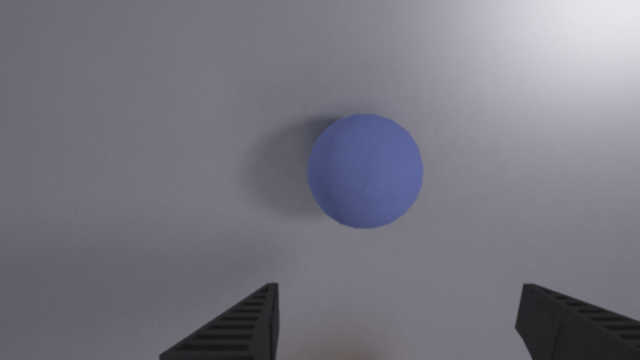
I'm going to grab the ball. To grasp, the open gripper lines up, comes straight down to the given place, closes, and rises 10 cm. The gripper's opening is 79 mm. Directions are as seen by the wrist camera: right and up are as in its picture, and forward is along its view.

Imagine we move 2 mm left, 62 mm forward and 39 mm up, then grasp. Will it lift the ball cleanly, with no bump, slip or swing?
Yes.
